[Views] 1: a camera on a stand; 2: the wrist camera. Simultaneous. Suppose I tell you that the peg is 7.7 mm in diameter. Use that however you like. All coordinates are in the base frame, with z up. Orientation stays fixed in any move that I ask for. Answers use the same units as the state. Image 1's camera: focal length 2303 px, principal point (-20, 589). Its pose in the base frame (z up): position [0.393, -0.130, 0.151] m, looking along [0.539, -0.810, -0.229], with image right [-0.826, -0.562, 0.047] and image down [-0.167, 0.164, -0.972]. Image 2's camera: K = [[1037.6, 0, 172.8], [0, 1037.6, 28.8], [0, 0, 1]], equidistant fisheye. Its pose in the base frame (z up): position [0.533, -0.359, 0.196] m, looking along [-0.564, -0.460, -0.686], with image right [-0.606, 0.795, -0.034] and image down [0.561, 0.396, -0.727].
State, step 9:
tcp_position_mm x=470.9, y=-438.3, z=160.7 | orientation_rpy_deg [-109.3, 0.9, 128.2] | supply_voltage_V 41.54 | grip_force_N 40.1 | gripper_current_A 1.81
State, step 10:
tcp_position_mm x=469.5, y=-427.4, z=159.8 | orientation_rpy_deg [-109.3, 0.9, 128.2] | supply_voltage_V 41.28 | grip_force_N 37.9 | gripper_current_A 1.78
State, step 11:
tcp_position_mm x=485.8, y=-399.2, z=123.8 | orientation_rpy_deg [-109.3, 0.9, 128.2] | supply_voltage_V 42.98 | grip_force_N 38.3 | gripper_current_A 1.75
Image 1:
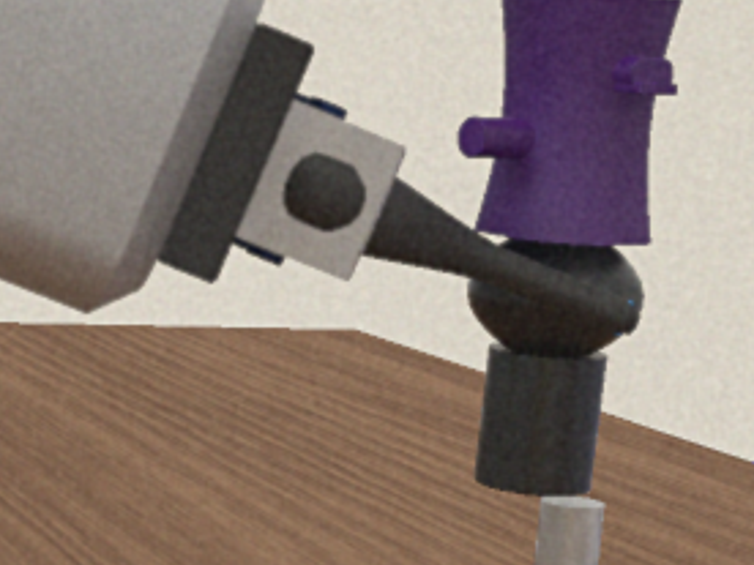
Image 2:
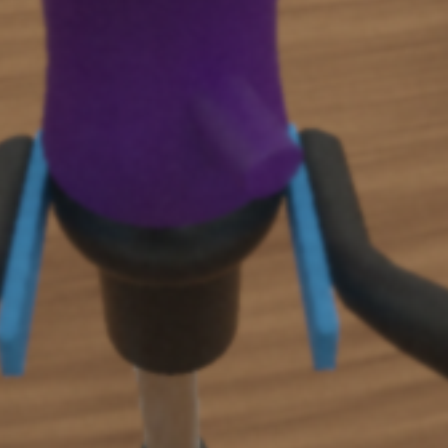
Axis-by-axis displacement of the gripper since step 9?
x=14.9, y=39.1, z=-36.9
